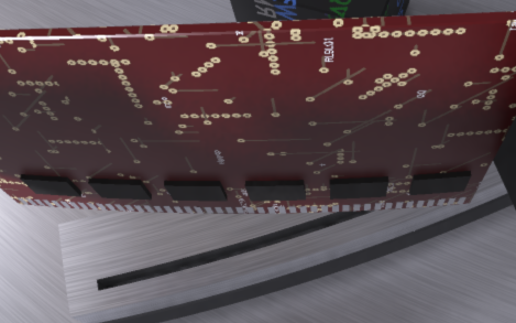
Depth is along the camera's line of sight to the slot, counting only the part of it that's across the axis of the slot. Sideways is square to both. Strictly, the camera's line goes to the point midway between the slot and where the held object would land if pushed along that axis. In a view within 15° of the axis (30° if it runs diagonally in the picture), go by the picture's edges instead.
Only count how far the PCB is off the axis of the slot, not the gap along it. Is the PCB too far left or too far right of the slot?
left
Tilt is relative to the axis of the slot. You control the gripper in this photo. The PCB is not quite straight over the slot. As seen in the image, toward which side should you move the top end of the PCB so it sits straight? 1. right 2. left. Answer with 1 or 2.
2
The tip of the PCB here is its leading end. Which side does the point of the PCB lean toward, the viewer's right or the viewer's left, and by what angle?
The viewer's left, 2°
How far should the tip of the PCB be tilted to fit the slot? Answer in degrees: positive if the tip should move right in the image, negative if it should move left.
+2°
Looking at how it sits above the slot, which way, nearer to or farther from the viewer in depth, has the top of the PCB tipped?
Toward the viewer
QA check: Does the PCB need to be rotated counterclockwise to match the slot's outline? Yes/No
Yes
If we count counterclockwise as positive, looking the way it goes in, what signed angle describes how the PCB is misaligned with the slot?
-17°
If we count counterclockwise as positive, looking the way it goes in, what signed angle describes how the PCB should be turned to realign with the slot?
17°
